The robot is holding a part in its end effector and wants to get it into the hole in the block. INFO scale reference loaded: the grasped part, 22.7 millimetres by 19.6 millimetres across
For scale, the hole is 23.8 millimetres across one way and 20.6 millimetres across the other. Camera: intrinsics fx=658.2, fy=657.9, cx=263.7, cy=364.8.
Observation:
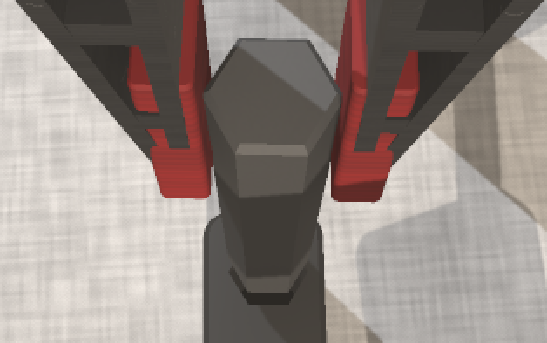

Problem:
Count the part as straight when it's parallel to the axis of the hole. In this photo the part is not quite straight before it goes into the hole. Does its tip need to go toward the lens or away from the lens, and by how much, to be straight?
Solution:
Toward the lens, 3°
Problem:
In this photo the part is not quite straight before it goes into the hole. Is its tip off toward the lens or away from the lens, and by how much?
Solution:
Away from the lens, 3°
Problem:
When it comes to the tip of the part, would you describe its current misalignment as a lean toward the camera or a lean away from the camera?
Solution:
Away
